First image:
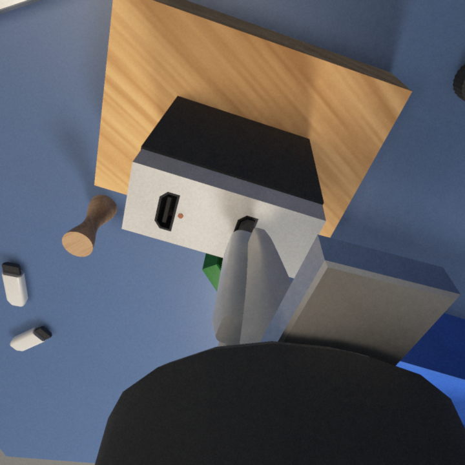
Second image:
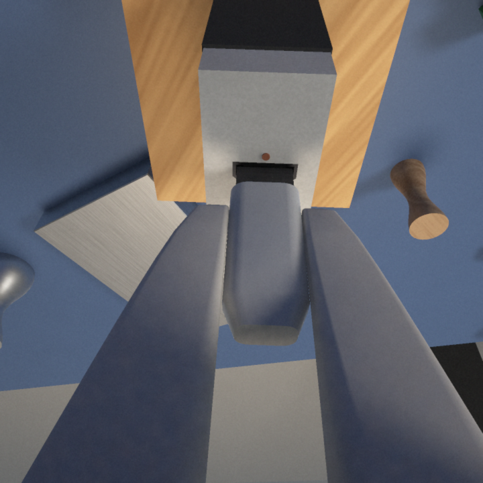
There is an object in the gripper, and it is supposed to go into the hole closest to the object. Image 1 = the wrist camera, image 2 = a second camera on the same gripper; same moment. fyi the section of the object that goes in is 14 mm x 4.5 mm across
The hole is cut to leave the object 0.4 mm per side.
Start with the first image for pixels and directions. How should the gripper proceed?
It's lined up and straight, so push it straight in.
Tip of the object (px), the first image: (242, 234)
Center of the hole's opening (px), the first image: (242, 233)
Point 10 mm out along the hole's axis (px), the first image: (240, 250)
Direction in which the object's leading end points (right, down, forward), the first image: [0.09, -0.57, 0.82]
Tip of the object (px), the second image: (264, 174)
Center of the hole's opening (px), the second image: (264, 174)
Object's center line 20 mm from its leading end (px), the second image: (264, 230)
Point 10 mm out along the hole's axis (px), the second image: (264, 199)
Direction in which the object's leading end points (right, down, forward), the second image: [0.03, -0.74, 0.68]
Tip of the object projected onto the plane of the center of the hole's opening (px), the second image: (264, 173)
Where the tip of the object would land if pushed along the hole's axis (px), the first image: (242, 233)
